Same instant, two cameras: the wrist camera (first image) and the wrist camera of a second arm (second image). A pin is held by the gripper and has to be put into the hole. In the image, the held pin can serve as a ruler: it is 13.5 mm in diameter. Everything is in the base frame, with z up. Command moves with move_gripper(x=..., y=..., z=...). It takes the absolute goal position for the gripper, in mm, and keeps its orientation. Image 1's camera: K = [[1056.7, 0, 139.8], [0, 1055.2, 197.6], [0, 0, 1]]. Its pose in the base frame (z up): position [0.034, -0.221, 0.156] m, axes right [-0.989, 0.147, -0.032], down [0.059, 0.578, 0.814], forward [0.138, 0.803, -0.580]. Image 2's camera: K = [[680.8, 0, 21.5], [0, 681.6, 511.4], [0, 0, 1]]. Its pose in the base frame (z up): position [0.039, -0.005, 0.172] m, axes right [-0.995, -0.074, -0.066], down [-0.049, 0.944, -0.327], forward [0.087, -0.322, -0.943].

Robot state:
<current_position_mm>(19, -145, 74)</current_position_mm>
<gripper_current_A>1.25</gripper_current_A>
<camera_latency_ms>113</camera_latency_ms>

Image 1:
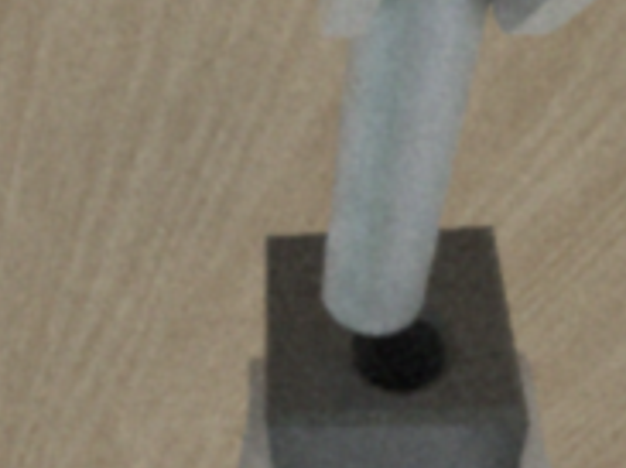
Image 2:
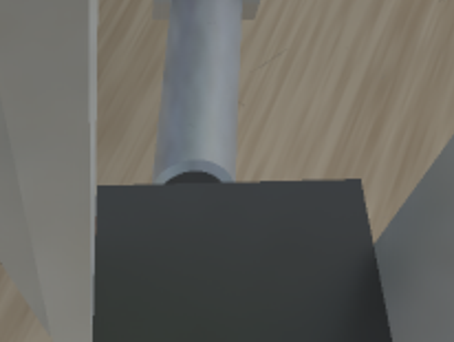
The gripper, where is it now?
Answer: (19, -145, 74)
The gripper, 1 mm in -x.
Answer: move_gripper(x=18, y=-145, z=74)
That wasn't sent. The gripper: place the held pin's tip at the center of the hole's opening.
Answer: move_gripper(x=15, y=-135, z=76)
